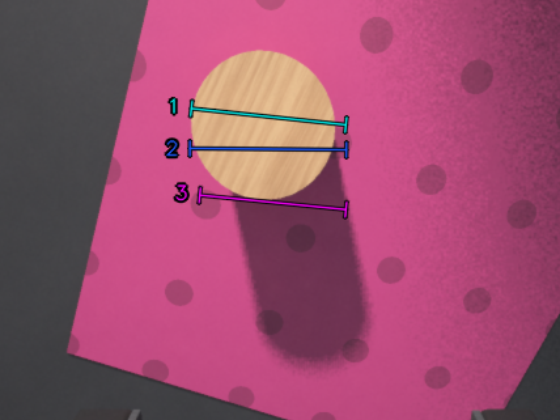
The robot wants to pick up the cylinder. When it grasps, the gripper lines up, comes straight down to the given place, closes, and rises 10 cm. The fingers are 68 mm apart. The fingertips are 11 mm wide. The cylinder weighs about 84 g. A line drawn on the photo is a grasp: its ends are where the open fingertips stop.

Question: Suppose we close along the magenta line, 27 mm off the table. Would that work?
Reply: No.
